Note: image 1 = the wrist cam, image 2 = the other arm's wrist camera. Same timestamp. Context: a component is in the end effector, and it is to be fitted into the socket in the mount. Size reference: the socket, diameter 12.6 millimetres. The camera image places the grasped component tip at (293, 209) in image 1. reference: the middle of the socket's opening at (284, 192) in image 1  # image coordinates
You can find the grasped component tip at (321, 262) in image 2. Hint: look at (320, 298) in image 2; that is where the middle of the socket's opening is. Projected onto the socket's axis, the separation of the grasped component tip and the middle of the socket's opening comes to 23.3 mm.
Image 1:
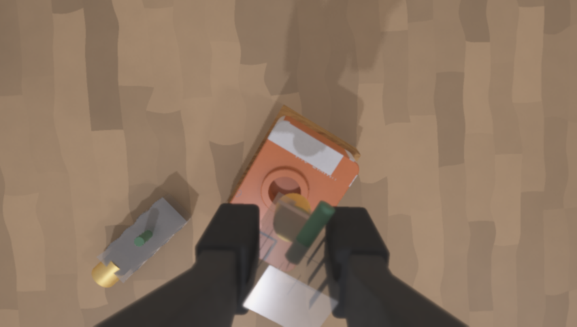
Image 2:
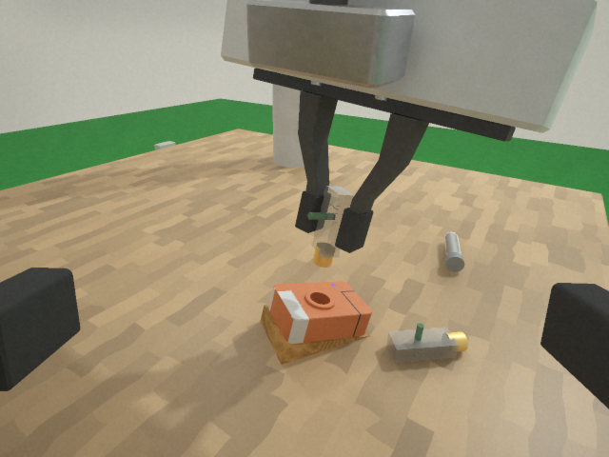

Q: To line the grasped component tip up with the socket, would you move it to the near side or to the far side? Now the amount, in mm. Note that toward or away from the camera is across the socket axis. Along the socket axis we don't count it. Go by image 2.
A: far side, 0.9 mm
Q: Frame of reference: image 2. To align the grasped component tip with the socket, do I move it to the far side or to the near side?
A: far side
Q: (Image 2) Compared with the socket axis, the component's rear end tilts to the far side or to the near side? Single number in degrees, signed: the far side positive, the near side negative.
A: 0
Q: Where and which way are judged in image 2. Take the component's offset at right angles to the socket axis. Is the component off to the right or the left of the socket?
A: It's off to the left.
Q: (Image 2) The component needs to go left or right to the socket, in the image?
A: Right
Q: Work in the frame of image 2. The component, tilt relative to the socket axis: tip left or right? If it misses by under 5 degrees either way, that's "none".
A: none
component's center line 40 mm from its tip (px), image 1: (291, 290)
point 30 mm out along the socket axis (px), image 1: (279, 227)
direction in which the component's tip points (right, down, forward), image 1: [0.02, -0.25, 0.97]
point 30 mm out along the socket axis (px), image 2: (332, 254)
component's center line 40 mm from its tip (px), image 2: (338, 197)
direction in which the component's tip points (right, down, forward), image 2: [-0.21, 0.91, 0.36]
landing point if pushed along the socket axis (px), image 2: (312, 296)
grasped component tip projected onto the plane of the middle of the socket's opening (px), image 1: (294, 185)
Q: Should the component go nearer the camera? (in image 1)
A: No
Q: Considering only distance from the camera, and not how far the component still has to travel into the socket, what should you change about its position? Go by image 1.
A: Move it farther from the camera
